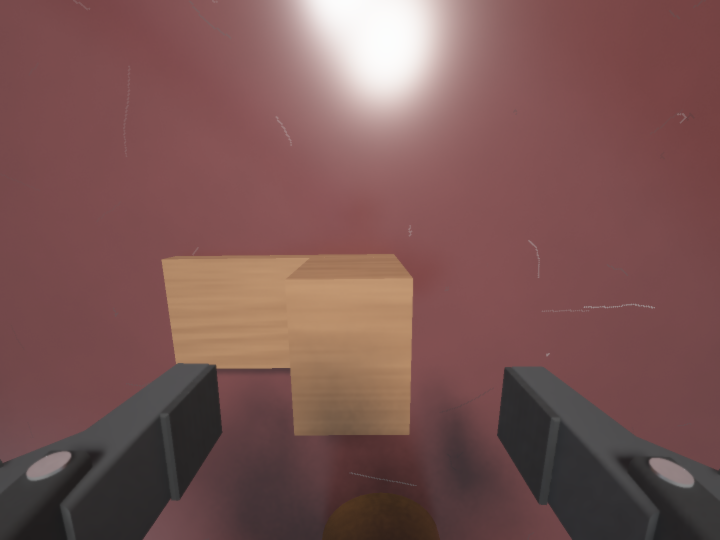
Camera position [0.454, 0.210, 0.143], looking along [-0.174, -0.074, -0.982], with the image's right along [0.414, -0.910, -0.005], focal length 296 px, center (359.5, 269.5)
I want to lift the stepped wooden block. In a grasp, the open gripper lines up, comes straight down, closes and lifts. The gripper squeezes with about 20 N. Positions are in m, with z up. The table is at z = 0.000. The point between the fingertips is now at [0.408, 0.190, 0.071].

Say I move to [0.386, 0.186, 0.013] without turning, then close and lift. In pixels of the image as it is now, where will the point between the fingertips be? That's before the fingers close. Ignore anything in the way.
[349, 365]

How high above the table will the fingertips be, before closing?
0.013 m

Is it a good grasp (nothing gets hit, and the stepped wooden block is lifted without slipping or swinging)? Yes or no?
Yes

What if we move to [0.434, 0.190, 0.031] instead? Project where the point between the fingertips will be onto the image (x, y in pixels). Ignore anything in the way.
[387, 281]

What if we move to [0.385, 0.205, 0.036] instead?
[301, 378]
